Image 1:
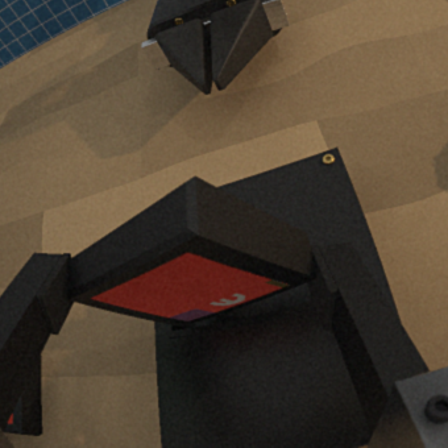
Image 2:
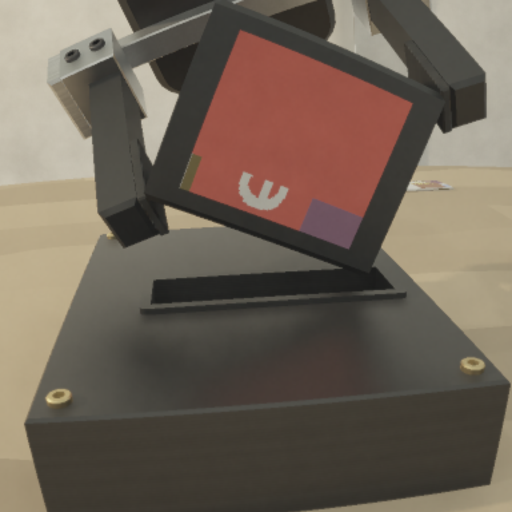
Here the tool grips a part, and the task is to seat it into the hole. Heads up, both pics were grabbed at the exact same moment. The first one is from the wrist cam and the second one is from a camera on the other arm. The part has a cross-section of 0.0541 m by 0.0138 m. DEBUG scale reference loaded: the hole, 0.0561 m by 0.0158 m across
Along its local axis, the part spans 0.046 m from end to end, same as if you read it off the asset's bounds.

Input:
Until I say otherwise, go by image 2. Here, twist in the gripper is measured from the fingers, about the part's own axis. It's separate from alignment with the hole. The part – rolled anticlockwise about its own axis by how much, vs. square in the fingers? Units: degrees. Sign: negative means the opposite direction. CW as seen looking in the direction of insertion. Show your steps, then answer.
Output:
Across its leading end, its midline runs from (150,194) to (353,267)
Square in the fingers, that would run from (150,193) to (355,269)
So it's rolled about 4° anticlockwise
Final answer: 4
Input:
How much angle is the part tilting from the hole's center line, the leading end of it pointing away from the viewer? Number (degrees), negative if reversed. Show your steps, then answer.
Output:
If it were straight, the part would be seen about 74° from end-on
It's seen about 78° from end-on
Its back end leans 78 - 74 = 4° away from the viewer, so its leading end points toward the viewer
Final answer: -4
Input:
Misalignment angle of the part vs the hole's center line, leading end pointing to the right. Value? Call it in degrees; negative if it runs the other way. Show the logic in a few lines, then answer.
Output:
Leading end at (255,231)
30 mm back along its center line: (304,109)
If it were straight, that would be at (252,100)
The difference has a component of 52.2 px to the right
At about 4.54 px/mm, that's 52.2 / 4.54 = 11.5 mm
Its back end leans asin(11.5 / 30) = 23° that way, so its leading end points to the left
Final answer: -23
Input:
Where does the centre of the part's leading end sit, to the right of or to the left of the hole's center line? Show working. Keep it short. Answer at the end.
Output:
Leading end at (255,231), hole at (271,283)
Gap along the axis ≈ 12.5 mm
Pushed straight in, it lands at (256,282)
Its miss has a component of 14.7 px to the left
Scale that way ≈ 4.23 px/mm
Offset = 14.7 / 4.23 = 3.5 mm
Final answer: Left
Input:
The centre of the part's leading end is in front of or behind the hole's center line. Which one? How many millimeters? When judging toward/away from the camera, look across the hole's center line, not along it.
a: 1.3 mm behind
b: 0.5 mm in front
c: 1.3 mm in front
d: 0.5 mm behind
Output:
a
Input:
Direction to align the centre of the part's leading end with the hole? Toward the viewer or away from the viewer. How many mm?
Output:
Toward, 1.3 mm
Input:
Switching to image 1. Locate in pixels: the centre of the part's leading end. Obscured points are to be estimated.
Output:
(241,287)
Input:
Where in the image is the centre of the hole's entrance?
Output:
(243,295)
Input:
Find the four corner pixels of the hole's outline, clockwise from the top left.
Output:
(170,291), (317,253), (328,295), (172,330)
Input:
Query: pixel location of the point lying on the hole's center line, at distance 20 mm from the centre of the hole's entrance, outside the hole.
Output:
(222,277)
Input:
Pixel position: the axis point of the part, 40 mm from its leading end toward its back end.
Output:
(134,254)
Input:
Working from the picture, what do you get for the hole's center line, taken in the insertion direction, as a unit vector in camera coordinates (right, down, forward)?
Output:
[0.35, 0.63, 0.69]
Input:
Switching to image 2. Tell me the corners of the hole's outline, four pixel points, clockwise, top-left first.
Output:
(153,279), (375,266), (395,289), (150,304)
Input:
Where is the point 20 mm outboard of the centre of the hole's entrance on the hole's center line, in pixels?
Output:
(270,200)
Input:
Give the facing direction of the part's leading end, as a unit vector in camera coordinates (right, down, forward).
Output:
[-0.37, 0.87, 0.33]
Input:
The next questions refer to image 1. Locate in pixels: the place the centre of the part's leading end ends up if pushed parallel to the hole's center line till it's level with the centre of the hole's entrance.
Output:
(253,298)
